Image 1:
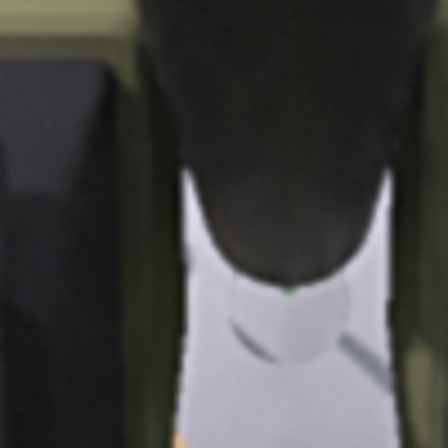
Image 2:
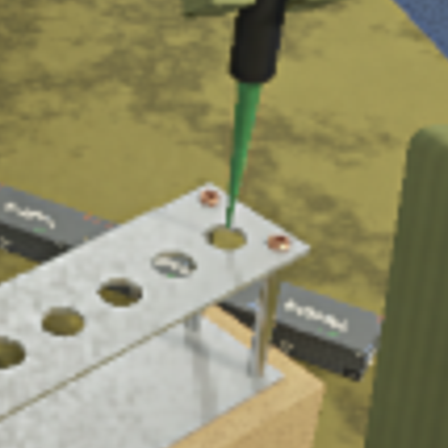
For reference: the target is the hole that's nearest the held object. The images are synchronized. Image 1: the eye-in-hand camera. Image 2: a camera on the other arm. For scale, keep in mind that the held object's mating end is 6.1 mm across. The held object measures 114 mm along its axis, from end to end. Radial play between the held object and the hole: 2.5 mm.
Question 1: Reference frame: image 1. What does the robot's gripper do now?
It's lined up and straight, so slide it straight in.
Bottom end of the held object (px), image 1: (289,289)
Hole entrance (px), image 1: (289,302)
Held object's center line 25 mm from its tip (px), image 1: (289,249)
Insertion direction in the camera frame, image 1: [-0.04, 0.27, 0.96]
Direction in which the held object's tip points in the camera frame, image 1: [-0.04, 0.27, 0.96]
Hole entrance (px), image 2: (225,237)
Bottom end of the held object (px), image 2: (227,227)
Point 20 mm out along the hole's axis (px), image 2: (234,174)
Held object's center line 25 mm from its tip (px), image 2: (240,146)
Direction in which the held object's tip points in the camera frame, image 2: [0.03, 0.80, 0.60]
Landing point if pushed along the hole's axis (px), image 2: (226,239)
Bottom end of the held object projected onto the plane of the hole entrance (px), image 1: (289,294)

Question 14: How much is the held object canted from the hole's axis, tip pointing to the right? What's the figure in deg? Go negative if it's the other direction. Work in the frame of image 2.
0
